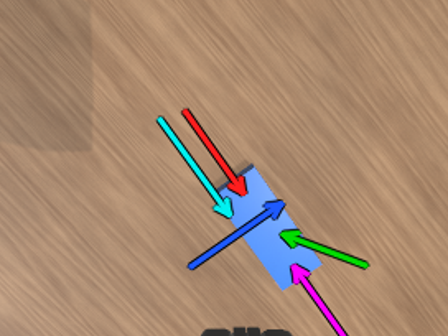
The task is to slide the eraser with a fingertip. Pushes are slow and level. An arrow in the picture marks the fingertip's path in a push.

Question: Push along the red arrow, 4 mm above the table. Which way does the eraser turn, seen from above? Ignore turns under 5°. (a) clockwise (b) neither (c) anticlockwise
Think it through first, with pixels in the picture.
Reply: The push goes from (185, 111) to (243, 192).
In the picture, it goes mostly down.
The center of mass is at (267, 227).
The push's line passes through the center of mass.
Pushing down, through the center of mass, slides it with almost no turn.
Answer: b
